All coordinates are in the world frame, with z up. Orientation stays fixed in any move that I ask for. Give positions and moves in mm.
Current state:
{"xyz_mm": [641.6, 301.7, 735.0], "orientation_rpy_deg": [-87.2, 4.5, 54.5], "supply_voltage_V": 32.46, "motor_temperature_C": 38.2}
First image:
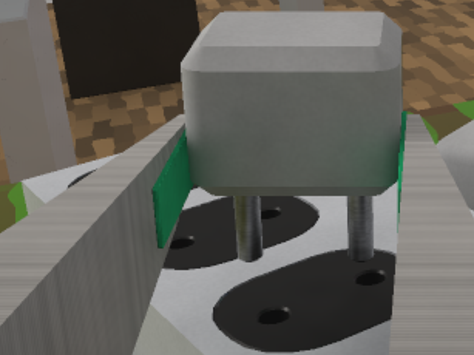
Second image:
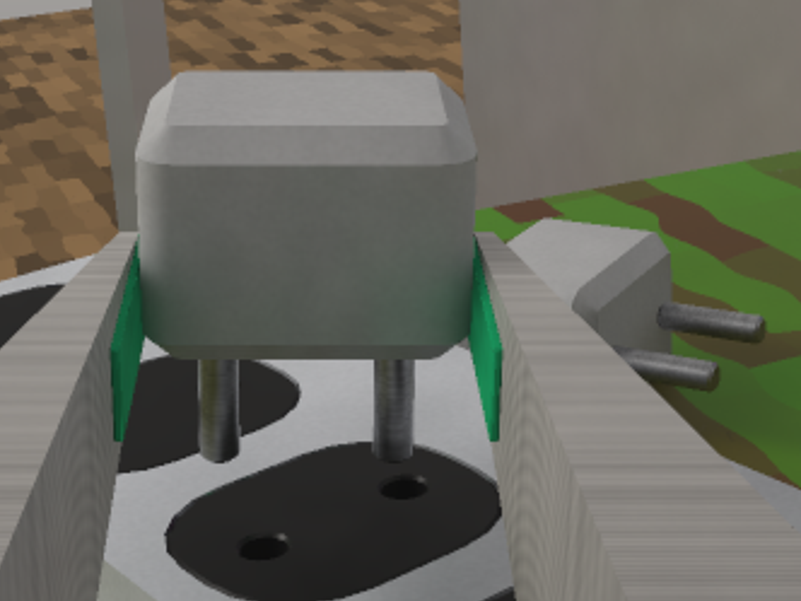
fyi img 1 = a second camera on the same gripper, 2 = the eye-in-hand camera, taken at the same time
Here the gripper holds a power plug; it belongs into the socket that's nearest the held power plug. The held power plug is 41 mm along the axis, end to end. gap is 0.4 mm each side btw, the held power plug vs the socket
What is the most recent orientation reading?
[-87.2, 4.5, 54.5]
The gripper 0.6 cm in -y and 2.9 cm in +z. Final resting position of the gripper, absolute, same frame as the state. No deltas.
[641.6, 295.7, 764.0]
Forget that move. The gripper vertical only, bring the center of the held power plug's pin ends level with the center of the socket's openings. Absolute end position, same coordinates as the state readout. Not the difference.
[641.6, 301.7, 729.5]
